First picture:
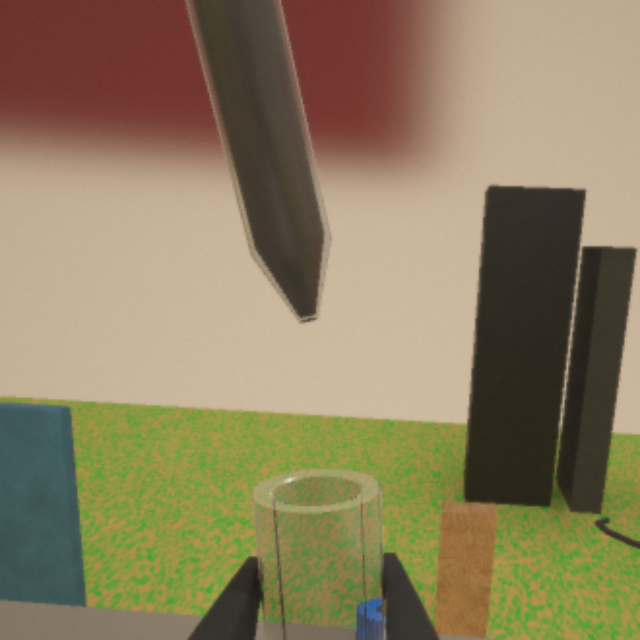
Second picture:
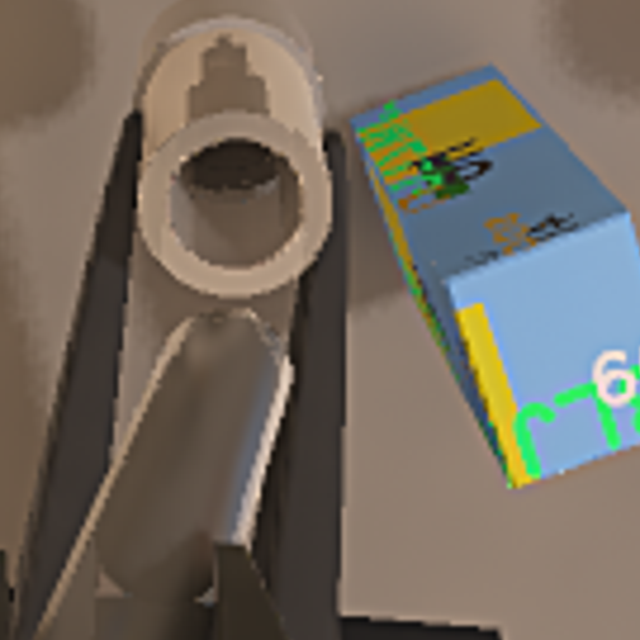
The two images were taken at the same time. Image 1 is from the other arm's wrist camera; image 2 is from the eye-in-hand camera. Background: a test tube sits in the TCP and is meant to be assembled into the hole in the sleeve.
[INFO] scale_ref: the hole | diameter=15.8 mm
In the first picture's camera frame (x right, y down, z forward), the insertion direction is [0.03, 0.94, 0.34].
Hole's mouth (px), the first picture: (316, 489)
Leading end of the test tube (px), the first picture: (308, 320)
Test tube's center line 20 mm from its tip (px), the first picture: (277, 189)
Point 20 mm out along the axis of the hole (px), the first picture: (310, 376)
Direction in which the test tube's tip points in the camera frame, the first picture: [0.20, 0.91, 0.37]
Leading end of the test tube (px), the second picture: (243, 323)
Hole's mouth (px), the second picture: (235, 206)
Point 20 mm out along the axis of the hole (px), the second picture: (240, 268)
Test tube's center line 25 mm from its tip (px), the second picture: (202, 433)
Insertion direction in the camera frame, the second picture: [-0.01, -0.42, 0.91]
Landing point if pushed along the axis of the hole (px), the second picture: (236, 224)
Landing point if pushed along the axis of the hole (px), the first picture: (318, 493)

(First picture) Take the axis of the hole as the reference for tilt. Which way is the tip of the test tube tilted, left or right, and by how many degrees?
Right, 10.1 degrees

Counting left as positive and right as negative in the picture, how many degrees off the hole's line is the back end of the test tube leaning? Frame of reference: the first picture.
10.1°

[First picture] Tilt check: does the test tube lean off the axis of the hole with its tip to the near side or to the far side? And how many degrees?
1.4 degrees to the far side

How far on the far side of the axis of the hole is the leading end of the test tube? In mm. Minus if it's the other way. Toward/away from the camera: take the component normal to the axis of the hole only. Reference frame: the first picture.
-2.3

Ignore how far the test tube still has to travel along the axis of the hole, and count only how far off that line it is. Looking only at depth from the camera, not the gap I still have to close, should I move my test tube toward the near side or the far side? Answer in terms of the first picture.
Toward the far side.

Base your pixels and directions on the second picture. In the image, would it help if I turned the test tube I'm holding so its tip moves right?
No

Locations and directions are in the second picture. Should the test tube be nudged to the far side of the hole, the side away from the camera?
No

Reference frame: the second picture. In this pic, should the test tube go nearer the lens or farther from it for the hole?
Nearer
